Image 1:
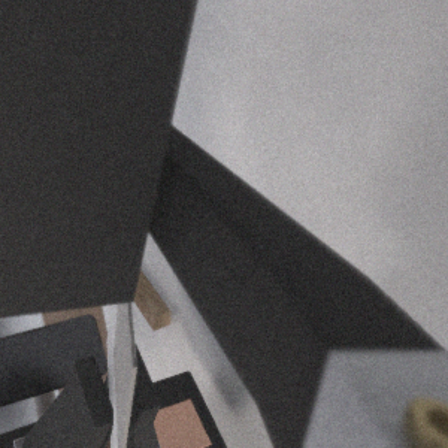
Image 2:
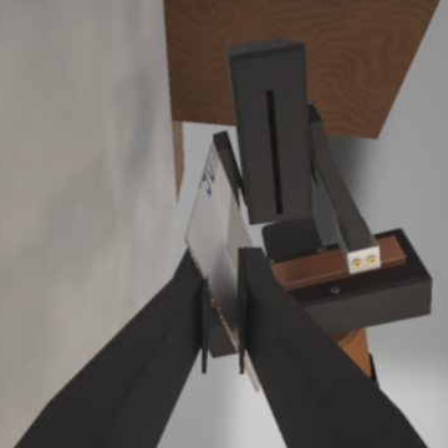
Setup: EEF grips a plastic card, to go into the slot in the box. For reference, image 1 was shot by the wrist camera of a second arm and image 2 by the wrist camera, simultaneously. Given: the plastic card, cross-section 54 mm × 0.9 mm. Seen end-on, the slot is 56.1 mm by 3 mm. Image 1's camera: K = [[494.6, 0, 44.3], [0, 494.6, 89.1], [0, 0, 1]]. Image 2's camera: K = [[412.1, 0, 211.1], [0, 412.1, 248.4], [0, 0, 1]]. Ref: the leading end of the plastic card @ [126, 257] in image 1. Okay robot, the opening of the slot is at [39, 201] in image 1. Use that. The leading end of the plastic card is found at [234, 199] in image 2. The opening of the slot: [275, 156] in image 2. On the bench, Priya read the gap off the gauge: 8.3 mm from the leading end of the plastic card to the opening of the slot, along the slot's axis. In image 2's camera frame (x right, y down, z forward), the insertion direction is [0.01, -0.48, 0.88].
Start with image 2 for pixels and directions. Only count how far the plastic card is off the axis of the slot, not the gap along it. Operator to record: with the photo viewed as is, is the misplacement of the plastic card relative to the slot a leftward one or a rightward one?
Leftward
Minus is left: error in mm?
-22 mm
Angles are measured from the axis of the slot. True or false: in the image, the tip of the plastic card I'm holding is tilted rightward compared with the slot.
True
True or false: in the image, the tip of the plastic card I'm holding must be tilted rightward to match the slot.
False
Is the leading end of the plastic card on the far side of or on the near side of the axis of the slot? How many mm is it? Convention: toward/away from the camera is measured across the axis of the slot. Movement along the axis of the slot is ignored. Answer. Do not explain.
far side, 12 mm
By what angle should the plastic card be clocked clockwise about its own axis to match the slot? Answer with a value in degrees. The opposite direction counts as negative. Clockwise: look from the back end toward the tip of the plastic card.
+13
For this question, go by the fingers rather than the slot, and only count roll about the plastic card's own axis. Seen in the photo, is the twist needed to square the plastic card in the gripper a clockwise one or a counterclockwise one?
It's a clockwise twist.
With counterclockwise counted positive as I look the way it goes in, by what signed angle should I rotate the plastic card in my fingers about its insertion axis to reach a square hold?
-21°
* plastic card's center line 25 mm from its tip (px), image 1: [120, 315]
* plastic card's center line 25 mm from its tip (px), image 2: [232, 223]
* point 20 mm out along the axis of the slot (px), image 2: [281, 170]
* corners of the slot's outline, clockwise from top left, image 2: [265, 90], [273, 89], [283, 213], [276, 214]
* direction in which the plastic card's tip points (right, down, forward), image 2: [0.07, -0.49, 0.87]
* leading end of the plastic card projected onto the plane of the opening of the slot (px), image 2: [233, 192]
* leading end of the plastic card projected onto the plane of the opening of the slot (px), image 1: [130, 235]
